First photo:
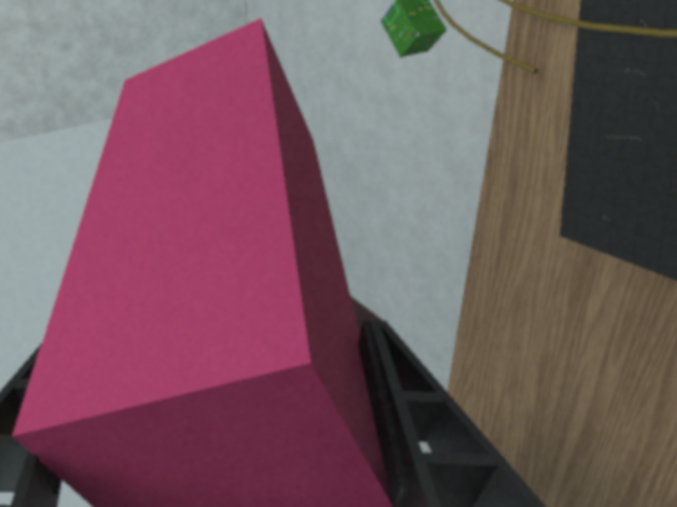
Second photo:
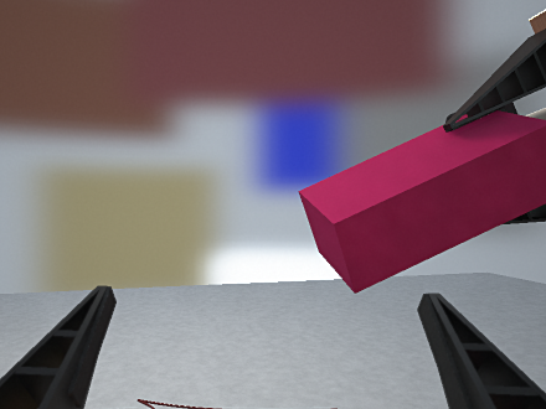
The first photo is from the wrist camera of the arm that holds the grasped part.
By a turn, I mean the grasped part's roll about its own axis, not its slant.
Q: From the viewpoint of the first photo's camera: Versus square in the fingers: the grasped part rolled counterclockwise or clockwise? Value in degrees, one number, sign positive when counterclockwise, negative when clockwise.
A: 24
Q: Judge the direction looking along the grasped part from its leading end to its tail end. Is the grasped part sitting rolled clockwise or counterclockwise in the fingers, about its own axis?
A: clockwise
